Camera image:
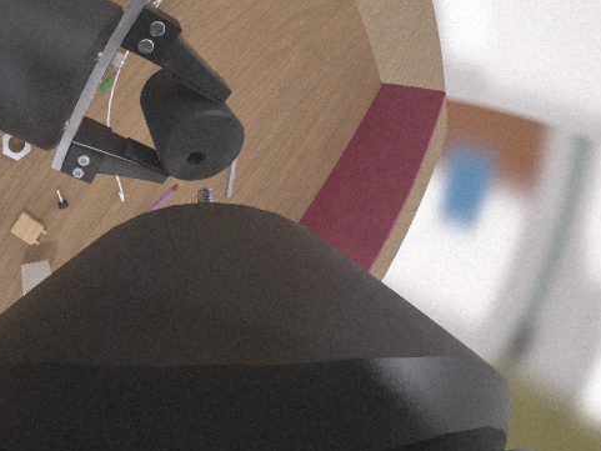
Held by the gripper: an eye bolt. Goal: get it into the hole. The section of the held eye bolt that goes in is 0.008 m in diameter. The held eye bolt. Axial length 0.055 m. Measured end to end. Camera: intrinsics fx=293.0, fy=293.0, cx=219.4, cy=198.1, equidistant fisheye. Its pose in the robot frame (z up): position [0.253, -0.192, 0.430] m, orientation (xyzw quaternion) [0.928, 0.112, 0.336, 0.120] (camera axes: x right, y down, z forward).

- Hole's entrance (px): (196, 159)
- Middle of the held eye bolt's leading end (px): (205, 192)
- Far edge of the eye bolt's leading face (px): (207, 197)
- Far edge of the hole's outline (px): (198, 165)
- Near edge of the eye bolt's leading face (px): (203, 187)
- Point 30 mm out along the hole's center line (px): (218, 205)
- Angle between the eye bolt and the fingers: 45°
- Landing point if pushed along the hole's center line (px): (195, 171)
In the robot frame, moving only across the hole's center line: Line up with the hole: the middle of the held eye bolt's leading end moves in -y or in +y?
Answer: +y
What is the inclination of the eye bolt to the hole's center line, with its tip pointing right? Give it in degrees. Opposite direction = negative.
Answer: +20
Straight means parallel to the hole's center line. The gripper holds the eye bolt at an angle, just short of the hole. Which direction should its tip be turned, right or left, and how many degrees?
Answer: Left, 20 degrees
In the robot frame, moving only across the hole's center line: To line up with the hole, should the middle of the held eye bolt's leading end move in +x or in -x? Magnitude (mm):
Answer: 3.7 mm -x
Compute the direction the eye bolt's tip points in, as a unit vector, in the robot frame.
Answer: [0.28, 0.65, -0.71]
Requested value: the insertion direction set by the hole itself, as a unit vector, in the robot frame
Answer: [0.00, 0.50, -0.87]
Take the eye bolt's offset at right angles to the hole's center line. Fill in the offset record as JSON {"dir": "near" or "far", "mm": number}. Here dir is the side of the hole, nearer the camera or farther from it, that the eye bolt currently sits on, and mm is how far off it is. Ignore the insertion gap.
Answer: {"dir": "far", "mm": 7.1}
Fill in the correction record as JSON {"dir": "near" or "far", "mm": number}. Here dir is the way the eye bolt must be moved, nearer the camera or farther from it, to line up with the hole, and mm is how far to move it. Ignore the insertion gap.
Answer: {"dir": "near", "mm": 7.1}
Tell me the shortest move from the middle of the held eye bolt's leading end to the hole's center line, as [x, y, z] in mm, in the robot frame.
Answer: [-3.7, 5.8, 3.3]
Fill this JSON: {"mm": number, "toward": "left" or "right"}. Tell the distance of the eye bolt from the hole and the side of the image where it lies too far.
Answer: {"mm": 2.8, "toward": "left"}
